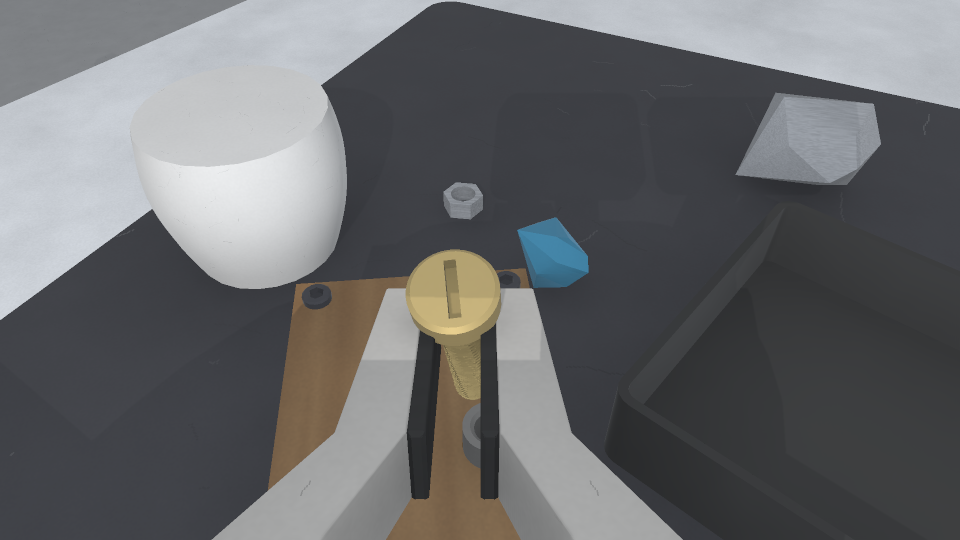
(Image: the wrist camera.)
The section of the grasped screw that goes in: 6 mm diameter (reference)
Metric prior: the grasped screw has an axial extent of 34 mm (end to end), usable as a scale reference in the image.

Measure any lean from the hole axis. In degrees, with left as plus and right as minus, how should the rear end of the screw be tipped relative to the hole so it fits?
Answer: -3.5°
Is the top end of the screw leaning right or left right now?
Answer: Left
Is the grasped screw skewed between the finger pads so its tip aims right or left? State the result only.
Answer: Right
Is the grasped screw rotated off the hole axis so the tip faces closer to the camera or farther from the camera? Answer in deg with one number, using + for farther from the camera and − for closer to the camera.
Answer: 17.2
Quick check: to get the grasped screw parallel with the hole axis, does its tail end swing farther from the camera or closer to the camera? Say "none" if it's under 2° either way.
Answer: Farther
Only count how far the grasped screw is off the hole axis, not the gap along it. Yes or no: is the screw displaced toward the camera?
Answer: Yes
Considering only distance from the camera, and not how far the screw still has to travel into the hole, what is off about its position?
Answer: It is too close to the camera
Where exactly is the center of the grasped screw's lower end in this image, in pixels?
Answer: (473, 383)
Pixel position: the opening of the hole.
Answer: (491, 425)
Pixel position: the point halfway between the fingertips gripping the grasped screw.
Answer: (460, 319)
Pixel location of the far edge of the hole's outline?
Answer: (490, 411)
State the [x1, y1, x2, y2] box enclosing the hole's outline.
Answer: [474, 411, 508, 440]
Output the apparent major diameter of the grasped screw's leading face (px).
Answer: 35 px
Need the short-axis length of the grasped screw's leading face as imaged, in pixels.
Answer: 33 px
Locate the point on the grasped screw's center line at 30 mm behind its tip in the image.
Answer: (455, 304)
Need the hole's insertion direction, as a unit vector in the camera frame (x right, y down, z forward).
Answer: [0.00, 0.72, 0.70]
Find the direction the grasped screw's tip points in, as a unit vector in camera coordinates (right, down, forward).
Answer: [0.06, 0.48, 0.88]
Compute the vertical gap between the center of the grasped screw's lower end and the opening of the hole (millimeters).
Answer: 18 mm
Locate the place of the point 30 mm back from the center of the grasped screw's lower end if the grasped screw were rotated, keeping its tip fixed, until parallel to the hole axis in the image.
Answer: (471, 248)
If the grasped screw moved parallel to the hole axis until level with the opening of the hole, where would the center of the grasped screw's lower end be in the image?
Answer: (473, 443)
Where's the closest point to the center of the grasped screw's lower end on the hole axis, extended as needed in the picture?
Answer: (492, 364)
